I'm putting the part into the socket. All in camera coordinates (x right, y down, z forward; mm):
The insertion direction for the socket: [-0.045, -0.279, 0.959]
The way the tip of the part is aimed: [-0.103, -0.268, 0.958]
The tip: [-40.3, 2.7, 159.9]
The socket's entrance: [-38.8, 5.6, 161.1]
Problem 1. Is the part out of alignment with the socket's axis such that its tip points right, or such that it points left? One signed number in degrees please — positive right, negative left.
-3.3
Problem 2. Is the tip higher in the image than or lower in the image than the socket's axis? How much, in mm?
3.1 mm higher
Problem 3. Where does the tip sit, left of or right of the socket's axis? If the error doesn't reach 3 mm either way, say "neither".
neither
